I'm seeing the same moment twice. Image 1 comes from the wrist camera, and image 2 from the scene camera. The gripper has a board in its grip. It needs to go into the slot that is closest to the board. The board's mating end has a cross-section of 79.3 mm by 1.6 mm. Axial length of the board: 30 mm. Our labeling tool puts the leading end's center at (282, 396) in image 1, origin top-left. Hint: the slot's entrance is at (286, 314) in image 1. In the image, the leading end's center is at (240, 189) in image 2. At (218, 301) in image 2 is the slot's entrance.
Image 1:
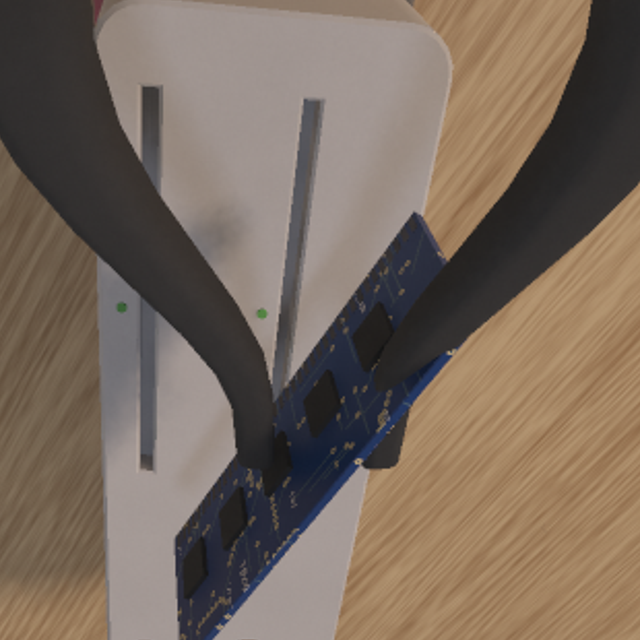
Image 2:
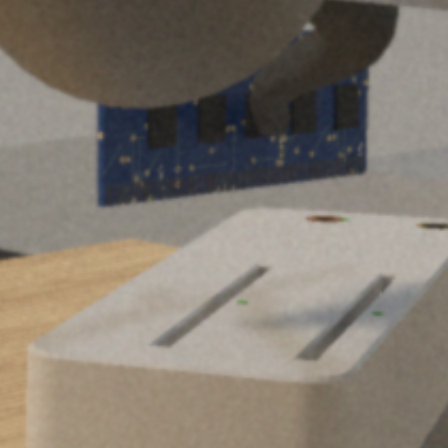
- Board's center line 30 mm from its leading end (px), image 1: (308, 519)
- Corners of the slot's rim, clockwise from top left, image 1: (303, 104), (320, 105), (274, 472), (261, 472)
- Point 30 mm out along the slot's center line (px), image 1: (304, 404)
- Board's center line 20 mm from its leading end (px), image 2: (241, 87)
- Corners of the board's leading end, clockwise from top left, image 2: (104, 206), (354, 174), (361, 174), (110, 206)
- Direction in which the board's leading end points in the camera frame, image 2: [0.03, 0.98, 0.21]
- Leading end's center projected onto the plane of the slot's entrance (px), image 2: (236, 298)
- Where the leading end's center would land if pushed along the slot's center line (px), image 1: (271, 332)
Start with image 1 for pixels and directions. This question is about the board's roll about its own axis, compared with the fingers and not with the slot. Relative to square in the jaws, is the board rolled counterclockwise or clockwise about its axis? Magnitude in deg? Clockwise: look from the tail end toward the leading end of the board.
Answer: Clockwise, 32°
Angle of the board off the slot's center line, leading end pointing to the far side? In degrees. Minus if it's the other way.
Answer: -3
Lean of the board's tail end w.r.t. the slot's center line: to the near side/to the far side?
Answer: Far side
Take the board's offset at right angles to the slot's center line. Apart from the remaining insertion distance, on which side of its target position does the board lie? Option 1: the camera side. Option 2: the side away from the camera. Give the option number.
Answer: 2
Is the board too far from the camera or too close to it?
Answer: Too far from the camera, by 3.4 mm.
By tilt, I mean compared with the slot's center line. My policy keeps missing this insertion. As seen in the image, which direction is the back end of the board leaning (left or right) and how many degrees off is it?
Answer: Right, 2 degrees
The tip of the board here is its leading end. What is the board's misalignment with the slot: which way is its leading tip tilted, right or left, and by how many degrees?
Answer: Left, 2 degrees
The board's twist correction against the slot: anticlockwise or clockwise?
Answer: The twist correction is anticlockwise.
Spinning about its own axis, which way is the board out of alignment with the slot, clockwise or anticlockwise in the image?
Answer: It's out clockwise.
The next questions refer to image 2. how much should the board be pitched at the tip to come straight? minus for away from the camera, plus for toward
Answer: -3°
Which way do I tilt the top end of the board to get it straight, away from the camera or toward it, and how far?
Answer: Toward the camera, 3 degrees
